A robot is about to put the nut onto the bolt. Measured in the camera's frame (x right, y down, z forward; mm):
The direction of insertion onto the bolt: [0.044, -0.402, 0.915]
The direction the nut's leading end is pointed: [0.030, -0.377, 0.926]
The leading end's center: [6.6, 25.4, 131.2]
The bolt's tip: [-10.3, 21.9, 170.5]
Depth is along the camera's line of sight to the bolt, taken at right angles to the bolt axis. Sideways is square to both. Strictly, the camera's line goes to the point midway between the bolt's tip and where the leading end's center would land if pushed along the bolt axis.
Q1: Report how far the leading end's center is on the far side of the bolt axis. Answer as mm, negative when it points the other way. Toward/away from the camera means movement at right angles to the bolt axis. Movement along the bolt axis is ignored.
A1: -14.2
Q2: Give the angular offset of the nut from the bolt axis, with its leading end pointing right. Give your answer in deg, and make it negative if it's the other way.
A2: -1
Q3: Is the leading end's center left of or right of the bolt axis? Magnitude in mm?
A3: right, 17.3 mm
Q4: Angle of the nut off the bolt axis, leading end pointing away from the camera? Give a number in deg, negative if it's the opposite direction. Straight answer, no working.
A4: +2
